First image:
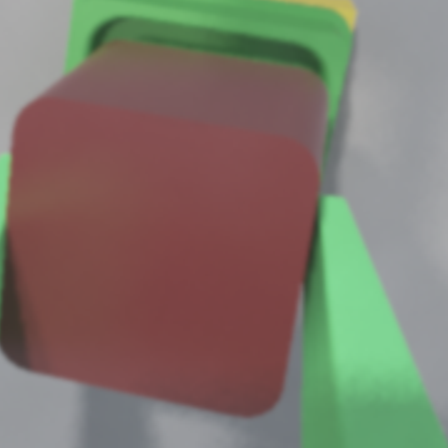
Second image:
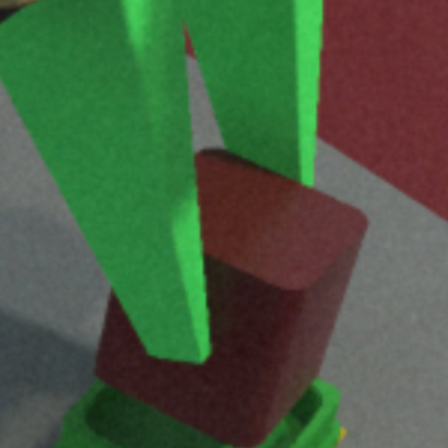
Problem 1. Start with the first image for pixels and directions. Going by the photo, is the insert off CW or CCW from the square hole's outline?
It's off 2° CCW.
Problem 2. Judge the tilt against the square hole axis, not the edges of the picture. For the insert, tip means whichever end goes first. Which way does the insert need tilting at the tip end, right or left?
Left
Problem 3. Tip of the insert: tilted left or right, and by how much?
Right by 8°
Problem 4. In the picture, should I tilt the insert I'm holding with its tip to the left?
Yes
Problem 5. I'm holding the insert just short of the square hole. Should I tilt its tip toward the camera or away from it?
Toward the camera.
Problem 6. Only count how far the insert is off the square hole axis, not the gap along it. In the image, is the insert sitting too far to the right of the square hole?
Yes
